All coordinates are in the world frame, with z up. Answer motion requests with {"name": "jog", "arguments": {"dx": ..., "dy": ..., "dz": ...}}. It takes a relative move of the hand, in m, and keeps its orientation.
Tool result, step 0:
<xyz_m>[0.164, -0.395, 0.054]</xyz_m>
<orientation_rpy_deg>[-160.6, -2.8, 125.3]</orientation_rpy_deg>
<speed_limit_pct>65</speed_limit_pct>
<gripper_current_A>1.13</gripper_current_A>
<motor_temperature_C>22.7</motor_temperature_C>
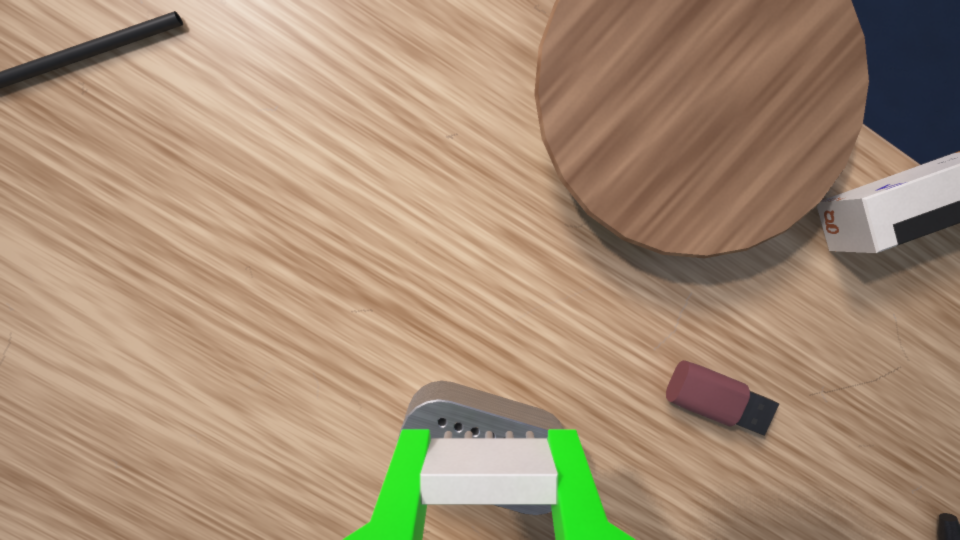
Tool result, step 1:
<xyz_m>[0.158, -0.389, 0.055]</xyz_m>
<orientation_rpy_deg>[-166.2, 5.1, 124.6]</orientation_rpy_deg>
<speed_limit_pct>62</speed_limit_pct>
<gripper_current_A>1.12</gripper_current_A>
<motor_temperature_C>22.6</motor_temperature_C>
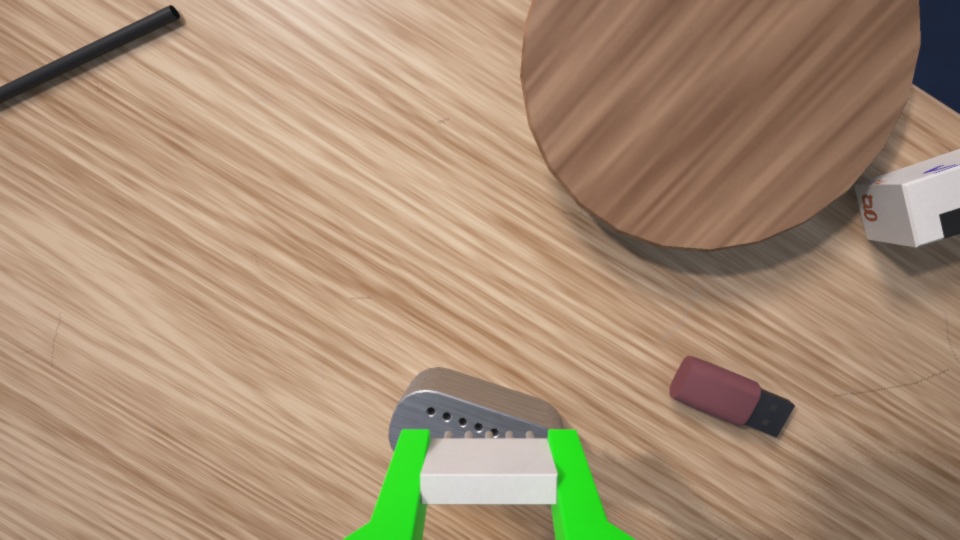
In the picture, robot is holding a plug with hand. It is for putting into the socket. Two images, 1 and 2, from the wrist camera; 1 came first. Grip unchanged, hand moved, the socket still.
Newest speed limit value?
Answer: 62%
